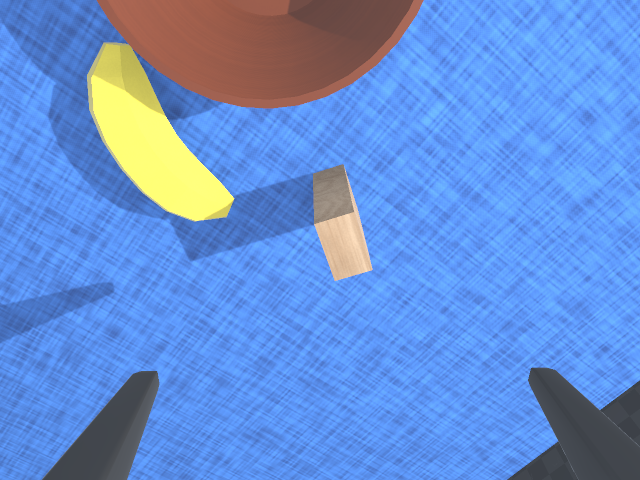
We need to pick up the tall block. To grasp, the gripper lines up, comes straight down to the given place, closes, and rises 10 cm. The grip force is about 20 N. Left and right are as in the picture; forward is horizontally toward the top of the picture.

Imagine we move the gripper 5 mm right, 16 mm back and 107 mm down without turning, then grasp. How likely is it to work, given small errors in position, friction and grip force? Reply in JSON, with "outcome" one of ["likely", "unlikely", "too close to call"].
{"outcome": "too close to call"}
